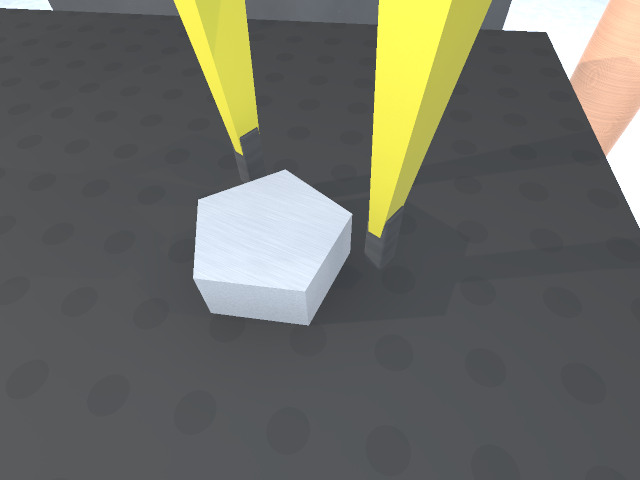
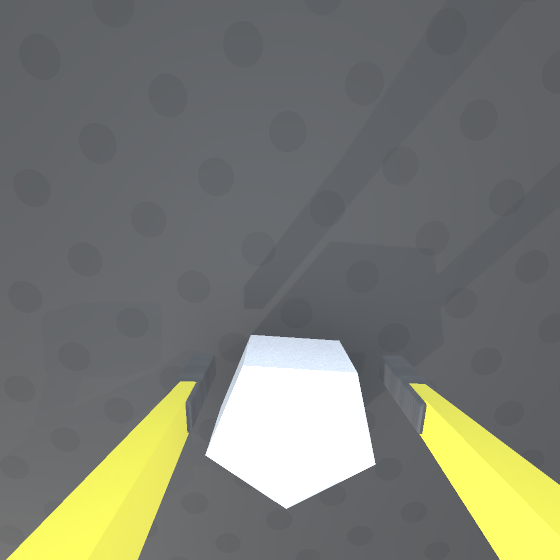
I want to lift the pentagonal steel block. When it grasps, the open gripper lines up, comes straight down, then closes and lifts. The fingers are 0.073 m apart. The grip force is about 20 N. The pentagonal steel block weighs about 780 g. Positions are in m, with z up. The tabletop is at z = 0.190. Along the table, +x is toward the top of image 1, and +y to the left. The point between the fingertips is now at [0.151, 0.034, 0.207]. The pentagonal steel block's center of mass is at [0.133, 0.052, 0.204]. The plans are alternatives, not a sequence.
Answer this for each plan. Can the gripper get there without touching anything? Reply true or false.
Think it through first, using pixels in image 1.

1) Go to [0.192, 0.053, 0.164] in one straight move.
Path of the gripper's tip: [310, 214] to [285, 213]
Height above the table: 0.017 m to -0.026 m
After 0.021 m, a finger hits the pentagonal steel block at [349, 218].
Answer: false

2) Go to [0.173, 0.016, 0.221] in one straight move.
Path of the gripper's tip: [310, 214] to [345, 160]
Height above the table: 0.017 m to 0.031 m
Nothing is in the way.
Answer: true
